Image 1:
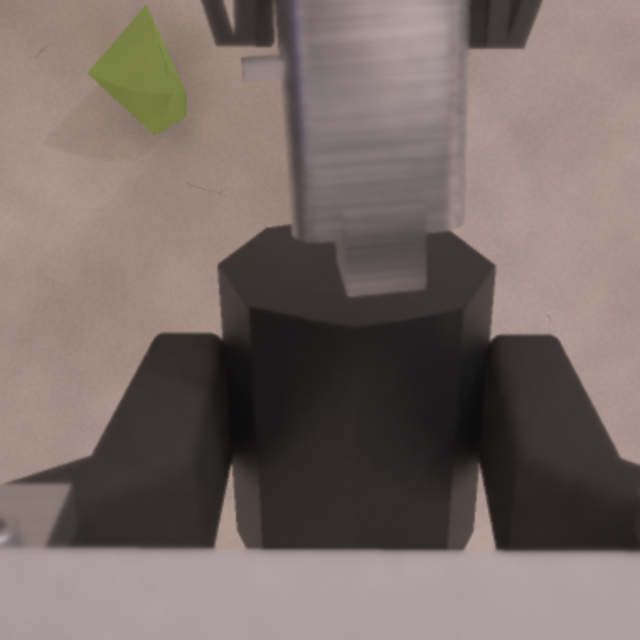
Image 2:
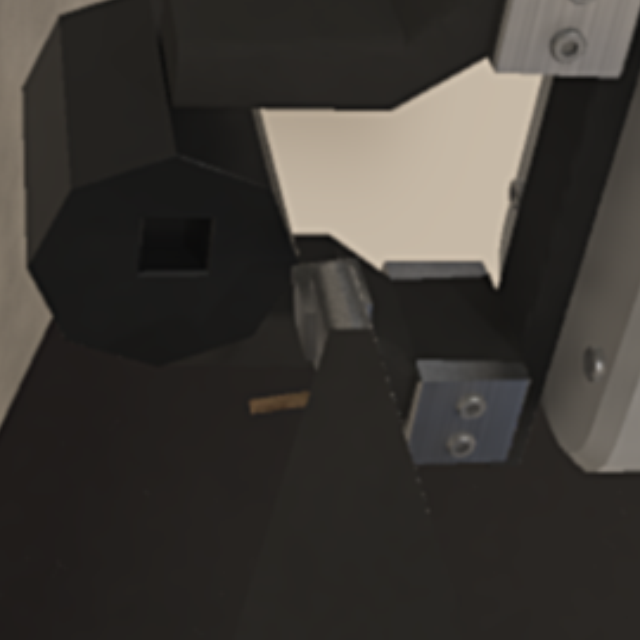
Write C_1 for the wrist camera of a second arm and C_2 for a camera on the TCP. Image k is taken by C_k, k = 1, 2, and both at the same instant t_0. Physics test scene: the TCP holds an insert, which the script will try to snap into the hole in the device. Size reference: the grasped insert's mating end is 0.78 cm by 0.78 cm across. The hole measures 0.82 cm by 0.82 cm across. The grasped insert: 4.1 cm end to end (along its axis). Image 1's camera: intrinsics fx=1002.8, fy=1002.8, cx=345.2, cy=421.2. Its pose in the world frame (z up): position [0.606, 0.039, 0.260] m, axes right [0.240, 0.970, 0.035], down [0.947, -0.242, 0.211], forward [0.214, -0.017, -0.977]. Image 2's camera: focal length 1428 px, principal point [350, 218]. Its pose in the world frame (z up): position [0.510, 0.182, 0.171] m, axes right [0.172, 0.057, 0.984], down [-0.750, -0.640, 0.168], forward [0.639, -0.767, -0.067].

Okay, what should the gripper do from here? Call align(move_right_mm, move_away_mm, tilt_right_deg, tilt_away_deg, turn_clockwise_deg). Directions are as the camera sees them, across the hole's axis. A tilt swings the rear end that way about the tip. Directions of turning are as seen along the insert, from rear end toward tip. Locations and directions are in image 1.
align(0.2, 17.5, 2, 1, 8)
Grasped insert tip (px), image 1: [380, 277]
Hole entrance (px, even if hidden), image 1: [382, 267]
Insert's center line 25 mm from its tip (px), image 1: [373, 16]
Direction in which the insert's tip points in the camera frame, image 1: [0.04, 0.84, 0.55]
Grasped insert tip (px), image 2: [324, 284]
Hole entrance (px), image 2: [175, 247]
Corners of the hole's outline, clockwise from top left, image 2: [143, 220], [212, 220], [206, 273], [139, 273]
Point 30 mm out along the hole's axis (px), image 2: [203, 424]
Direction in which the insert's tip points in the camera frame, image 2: [-0.20, -0.64, 0.74]
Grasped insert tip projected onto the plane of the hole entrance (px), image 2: [315, 250]
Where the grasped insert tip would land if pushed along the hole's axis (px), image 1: [379, 334]

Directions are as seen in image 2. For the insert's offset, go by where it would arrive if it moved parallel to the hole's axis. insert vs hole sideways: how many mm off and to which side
16.7 mm, right

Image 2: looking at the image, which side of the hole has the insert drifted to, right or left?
right

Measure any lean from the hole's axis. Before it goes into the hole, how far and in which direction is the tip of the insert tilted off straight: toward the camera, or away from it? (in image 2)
3° toward the camera
